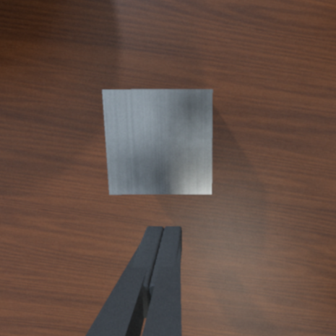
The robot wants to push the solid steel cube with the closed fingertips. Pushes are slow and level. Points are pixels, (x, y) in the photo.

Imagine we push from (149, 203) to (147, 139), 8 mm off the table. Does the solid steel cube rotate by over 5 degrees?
Yes.

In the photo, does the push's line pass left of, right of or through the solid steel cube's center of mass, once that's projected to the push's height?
Left of it

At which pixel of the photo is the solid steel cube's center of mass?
(165, 136)

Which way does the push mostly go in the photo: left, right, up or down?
up
